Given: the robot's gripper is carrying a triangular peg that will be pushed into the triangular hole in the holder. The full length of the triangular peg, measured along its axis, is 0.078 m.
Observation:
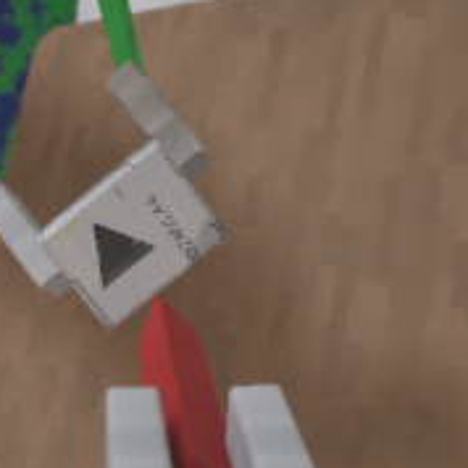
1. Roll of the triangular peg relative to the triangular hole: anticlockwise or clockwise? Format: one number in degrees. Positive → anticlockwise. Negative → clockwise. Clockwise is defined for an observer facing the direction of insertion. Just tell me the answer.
-26
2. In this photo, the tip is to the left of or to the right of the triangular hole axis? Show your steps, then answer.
Tip at [164, 325], triangular hole at [117, 253]
Gap along the axis ≈ 36.4 mm
Pushed straight in, it lands at [155, 300]
Its miss has a component of 39.1 px to the right
Scale that way ≈ 3.51 px/mm
Offset = 39.1 / 3.51 = 11.1 mm
Final answer: right
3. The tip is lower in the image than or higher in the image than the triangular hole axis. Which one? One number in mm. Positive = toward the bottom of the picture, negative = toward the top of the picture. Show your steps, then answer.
Tip at [164, 325], triangular hole at [117, 253]
Gap along the axis ≈ 36.4 mm
Pushed straight in, it lands at [155, 300]
Its miss has a component of 47.5 px toward the bottom of the picture
Scale that way ≈ 3.51 px/mm
Offset = 47.5 / 3.51 = 13.5 mm
Final answer: 13.5
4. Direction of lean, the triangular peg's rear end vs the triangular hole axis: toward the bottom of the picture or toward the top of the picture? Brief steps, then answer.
Tip at [164, 325]
50 mm back along its center line: [185, 421]
If it were straight, that would be at [183, 374]
The difference has a component of 48.1 px toward the bottom of the picture
At about 4.81 px/mm, that's 48.1 / 4.81 = 10.0 mm
Its rear end leans asin(10.0 / 50) = 12° that way, so its tip points toward the top of the picture
Final answer: down
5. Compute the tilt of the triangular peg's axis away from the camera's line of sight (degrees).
23
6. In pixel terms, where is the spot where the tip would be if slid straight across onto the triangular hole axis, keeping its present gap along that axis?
[121, 270]
